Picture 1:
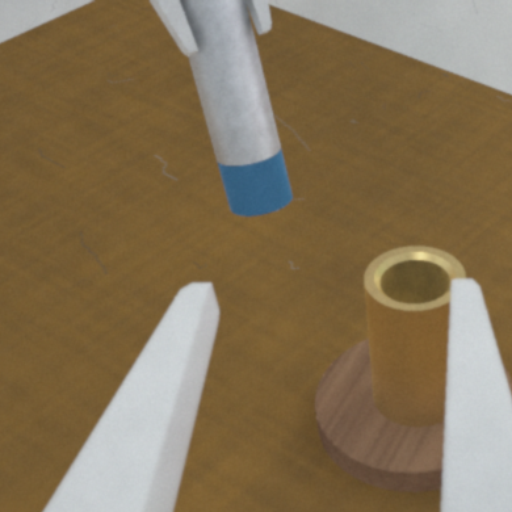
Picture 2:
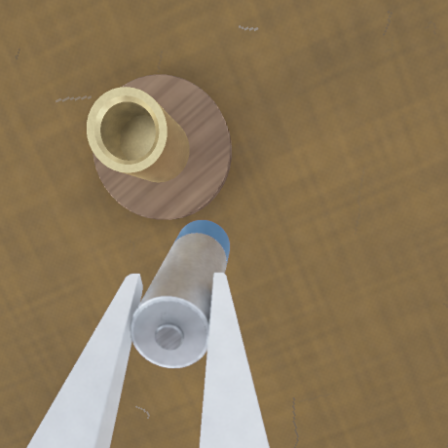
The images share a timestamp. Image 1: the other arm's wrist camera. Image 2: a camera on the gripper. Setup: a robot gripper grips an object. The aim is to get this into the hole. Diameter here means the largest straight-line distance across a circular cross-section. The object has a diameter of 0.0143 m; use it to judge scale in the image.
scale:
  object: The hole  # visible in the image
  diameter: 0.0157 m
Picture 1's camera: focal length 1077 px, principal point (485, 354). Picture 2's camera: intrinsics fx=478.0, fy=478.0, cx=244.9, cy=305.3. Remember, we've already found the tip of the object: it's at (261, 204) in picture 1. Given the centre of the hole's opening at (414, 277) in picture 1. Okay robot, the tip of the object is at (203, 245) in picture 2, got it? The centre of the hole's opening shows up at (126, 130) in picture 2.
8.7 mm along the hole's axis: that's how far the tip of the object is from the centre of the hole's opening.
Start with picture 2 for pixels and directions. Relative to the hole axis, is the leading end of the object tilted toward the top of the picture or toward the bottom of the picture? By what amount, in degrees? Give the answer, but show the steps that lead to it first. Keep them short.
Leading end at (203, 245)
50 mm back along its center line: (170, 334)
If it were straight, that would be at (162, 262)
The difference has a component of 73.8 px toward the bottom of the picture
At about 5.79 px/mm, that's 73.8 / 5.79 = 12.7 mm
Its rear end leans asin(12.7 / 50) = 15° that way, so its leading end points toward the top of the picture
Answer: 15° up

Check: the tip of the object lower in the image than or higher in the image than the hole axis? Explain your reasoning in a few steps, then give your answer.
Leading end at (203, 245), hole at (126, 130)
Gap along the axis ≈ 8.7 mm
Pushed straight in, it lands at (207, 243)
Its miss has a component of 113.6 px toward the bottom of the picture
Scale that way ≈ 3.64 px/mm
Offset = 113.6 / 3.64 = 31.2 mm
Answer: Lower

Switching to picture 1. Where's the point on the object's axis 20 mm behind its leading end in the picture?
(240, 119)

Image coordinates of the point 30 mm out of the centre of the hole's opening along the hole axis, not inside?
(410, 163)

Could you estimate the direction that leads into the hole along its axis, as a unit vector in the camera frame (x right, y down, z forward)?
[-0.02, 0.72, 0.69]

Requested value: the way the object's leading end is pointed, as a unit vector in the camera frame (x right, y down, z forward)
[0.13, 0.85, 0.52]

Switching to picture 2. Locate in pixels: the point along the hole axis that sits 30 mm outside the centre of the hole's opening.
(85, 105)

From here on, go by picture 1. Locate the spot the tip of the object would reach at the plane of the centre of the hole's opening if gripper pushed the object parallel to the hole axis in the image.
(266, 234)

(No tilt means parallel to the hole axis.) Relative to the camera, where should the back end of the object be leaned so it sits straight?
Toward the camera

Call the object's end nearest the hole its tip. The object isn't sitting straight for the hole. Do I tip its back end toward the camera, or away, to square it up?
Toward
